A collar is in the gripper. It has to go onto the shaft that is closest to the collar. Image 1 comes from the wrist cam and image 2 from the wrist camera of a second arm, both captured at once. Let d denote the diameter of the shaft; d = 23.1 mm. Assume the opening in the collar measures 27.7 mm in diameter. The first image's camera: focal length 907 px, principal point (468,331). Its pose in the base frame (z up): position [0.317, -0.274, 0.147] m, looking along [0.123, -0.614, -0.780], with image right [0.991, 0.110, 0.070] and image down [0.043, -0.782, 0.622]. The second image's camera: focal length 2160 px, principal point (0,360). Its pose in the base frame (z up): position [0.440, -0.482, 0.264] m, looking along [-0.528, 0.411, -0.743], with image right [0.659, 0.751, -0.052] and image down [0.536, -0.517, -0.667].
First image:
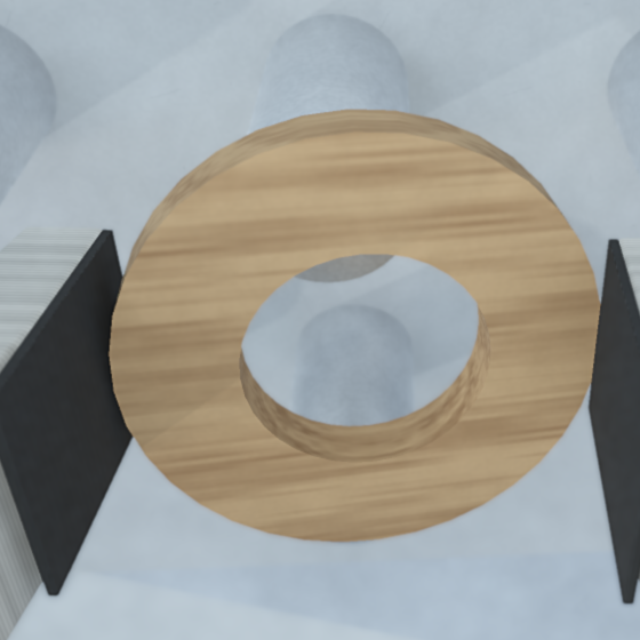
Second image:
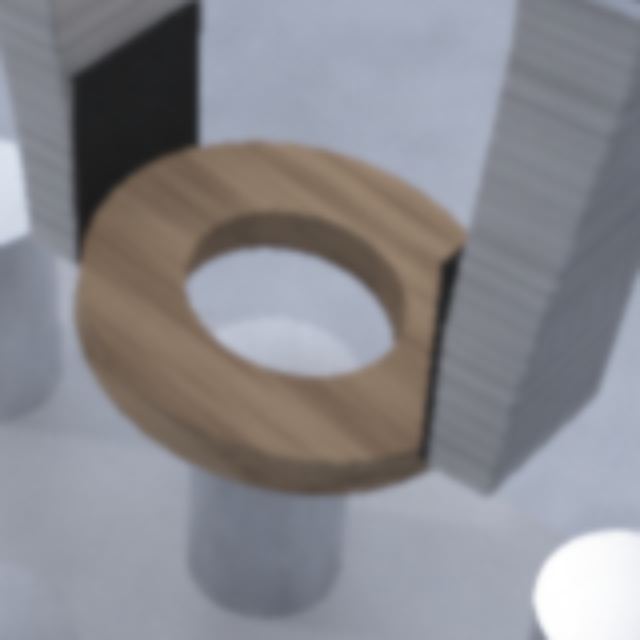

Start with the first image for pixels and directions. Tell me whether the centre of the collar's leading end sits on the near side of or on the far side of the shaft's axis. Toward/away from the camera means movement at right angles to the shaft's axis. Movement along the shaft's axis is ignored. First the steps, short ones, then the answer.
The first image: leading end at (362,331), shaft at (323,209)
The second image: leading end at (284,328), shaft at (274,380)
Let g be the gap along the axis, d the offset away from the first image's camera, and s the offset to the right in the first image
s ≈ 5.7 mm
In the first image it looks 13.5 mm out along the axis: 0.52 g + 0.86 d - 0.04 s = 13.5
In the second image it looks 6.6 mm out along the axis: 0.66 g - 0.55 d - 0.51 s = 6.6
Solving: g = 18.4 mm, d = 4.8 mm
Answer: Far side
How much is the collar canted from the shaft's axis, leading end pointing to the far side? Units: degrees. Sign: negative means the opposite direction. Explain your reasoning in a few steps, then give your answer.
If it were straight, the collar would be seen about 39° from end-on
It's seen about 33° from end-on
Its tail end leans 39 - 33 = 6° to the near side, so its leading end points to the far side
Answer: 6
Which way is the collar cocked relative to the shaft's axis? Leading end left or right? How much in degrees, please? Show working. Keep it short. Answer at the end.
Leading end at (362,331)
10 mm back along its center line: (371,381)
If it were straight, that would be at (360,389)
The difference has a component of 10.3 px right
At about 9.31 px/mm, that's 10.3 / 9.31 = 1.1 mm
Its tail end leans asin(1.1 / 10) = 6° that way, so its leading end points left
Answer: Left, 6 degrees
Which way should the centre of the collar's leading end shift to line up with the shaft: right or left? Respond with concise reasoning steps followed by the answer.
Leading end at (362,331), shaft at (323,209)
Gap along the axis ≈ 18.5 mm
Pushed straight on, it lands at (365,245)
Its miss has a component of 44.1 px right
Scale that way ≈ 7.73 px/mm
Offset = 44.1 / 7.73 = 5.7 mm
Answer: Left
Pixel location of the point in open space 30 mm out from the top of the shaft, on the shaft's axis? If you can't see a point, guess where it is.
(307,360)
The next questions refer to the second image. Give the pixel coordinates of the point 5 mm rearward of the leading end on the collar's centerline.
(293,301)
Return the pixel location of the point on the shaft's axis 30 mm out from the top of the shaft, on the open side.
(284,220)
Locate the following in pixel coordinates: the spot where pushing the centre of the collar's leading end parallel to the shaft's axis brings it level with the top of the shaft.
(278,423)
